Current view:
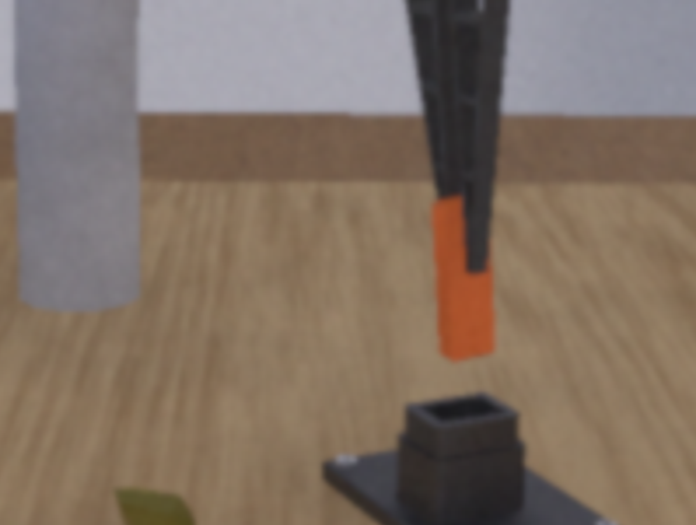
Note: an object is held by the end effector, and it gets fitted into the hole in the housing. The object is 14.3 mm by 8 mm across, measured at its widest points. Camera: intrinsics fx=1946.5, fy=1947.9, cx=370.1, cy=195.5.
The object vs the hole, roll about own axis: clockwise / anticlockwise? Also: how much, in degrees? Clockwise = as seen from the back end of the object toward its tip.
Unclear from this view: somewhere between 10 degrees clockwise and 24 degrees anticlockwise. A closer look or another angle would help.
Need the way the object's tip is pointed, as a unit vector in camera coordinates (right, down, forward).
[0.05, 0.97, 0.24]
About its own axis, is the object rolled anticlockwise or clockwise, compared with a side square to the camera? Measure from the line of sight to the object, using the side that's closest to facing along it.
anticlockwise
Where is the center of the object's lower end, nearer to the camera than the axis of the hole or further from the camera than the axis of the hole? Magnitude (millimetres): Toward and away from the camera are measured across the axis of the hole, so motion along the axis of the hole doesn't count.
Can't tell exactly from this view: probably between 10.0 mm nearer and 3.0 mm further. A closer look or another angle would help.
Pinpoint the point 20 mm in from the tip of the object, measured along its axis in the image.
(464,289)
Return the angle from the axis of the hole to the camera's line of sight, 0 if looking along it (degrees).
70
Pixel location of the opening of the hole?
(462,409)
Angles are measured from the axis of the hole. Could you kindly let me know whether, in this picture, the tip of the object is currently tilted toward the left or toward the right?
The tip is tilted toward the right.
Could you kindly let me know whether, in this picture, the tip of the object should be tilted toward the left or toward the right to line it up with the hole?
The tip should be tilted toward the left.
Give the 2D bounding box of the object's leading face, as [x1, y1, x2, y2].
[443, 348, 491, 362]
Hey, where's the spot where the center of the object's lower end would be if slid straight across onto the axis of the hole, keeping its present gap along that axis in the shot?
(464,346)
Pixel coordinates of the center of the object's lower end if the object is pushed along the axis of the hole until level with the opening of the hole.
(465,419)
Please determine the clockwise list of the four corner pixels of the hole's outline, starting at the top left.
(417,406), (481,396), (507,412), (442,422)
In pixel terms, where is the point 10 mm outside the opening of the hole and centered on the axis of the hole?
(463,377)
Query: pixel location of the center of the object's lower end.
(467,355)
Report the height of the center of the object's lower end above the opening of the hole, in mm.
19.4
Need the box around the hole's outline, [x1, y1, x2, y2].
[417, 396, 507, 422]
